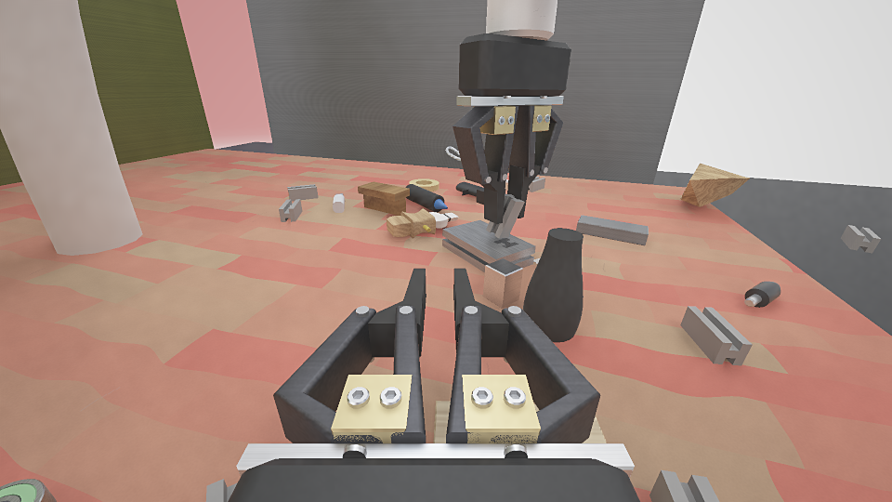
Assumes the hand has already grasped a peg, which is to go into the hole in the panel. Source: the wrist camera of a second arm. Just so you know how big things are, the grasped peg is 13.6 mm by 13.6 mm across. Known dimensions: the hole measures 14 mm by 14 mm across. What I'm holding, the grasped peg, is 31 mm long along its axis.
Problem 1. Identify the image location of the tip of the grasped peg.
(497, 233)
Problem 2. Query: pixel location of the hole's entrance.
(506, 242)
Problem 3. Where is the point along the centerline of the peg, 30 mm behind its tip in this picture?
(512, 199)
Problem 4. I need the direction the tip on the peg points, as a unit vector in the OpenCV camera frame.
[-0.33, 0.86, 0.39]
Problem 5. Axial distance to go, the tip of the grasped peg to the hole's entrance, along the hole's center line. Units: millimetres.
3.9 mm
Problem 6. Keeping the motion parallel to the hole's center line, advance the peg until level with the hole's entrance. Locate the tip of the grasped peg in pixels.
(496, 238)
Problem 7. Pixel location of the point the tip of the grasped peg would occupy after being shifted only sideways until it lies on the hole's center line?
(506, 238)
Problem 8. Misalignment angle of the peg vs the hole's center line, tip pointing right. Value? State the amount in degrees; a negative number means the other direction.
-18
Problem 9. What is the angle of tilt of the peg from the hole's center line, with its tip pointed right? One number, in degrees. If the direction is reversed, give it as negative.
-18
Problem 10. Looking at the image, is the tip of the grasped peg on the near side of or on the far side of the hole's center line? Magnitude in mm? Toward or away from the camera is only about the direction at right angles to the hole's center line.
far side, 7.2 mm
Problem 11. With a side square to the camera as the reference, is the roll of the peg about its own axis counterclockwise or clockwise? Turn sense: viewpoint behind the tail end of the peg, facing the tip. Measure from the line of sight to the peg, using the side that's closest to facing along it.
clockwise
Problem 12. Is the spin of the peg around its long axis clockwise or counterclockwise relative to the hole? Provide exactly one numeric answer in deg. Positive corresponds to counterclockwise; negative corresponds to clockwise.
11
